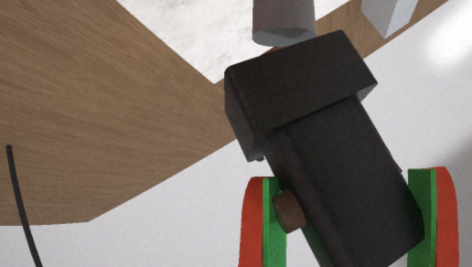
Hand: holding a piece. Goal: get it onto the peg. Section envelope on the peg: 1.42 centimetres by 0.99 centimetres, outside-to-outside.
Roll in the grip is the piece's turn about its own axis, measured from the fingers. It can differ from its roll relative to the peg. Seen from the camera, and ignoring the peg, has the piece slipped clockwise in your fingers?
Yes
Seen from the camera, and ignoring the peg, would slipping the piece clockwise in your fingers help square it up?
No
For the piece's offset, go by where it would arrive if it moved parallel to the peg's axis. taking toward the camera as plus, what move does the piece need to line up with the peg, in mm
-3.0 mm
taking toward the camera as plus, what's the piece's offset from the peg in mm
+3.0 mm
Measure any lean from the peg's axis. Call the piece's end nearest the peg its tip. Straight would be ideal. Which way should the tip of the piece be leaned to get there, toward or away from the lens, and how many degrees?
Toward the lens, 7°
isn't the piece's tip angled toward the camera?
no
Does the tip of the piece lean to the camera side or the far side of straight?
It leans to the far side, by 7°.
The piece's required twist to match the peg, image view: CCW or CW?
CCW
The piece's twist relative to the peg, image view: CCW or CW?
CW
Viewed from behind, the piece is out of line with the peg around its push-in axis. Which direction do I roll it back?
Counterclockwise
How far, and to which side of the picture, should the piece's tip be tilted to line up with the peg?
25° to the right
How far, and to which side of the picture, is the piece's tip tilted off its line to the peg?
25° to the left
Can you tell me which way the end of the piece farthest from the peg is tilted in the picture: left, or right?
Right
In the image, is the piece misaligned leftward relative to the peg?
Yes
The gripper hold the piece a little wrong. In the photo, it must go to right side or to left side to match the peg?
Right side
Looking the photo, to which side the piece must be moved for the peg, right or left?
Right
